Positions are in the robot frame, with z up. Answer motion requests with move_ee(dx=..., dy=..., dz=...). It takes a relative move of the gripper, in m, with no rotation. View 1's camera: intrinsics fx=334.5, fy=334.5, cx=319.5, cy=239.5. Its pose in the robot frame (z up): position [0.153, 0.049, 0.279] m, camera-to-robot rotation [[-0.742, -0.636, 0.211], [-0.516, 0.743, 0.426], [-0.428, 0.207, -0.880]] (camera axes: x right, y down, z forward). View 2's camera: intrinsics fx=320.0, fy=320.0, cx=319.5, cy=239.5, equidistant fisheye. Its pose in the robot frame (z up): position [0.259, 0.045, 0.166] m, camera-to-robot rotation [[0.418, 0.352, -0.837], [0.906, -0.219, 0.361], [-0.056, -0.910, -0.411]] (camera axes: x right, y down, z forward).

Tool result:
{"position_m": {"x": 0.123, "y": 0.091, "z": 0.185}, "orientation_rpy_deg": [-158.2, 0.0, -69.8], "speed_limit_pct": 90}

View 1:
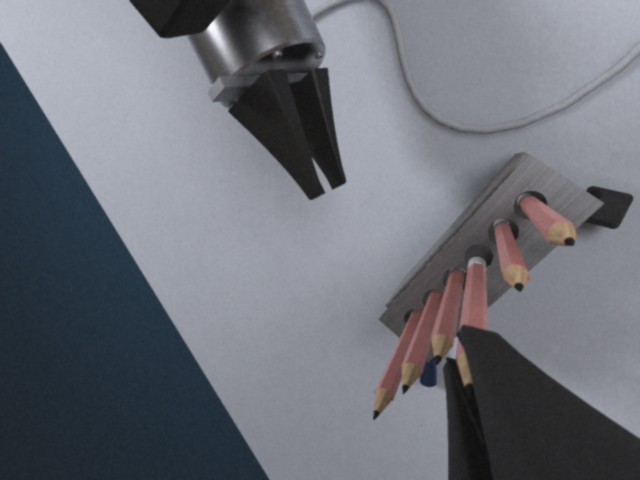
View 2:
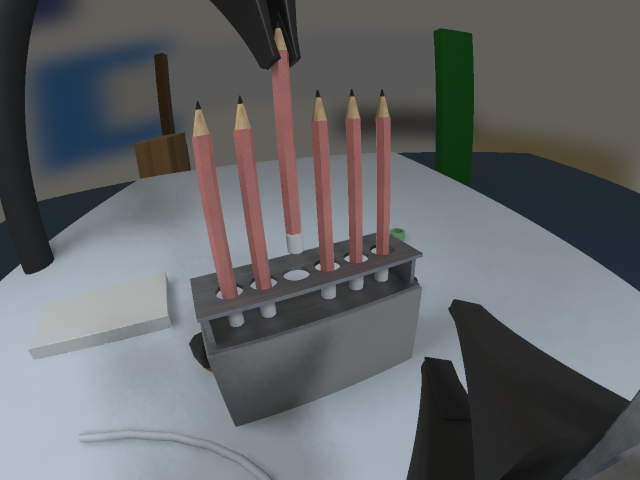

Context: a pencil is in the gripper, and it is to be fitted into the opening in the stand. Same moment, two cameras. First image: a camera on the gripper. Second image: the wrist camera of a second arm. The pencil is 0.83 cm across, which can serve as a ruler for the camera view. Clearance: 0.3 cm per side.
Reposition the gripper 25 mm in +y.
move_ee(dx=0.000, dy=0.025, dz=0.000)

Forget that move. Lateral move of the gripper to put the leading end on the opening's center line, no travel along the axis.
move_ee(dx=0.000, dy=-0.001, dz=0.000)
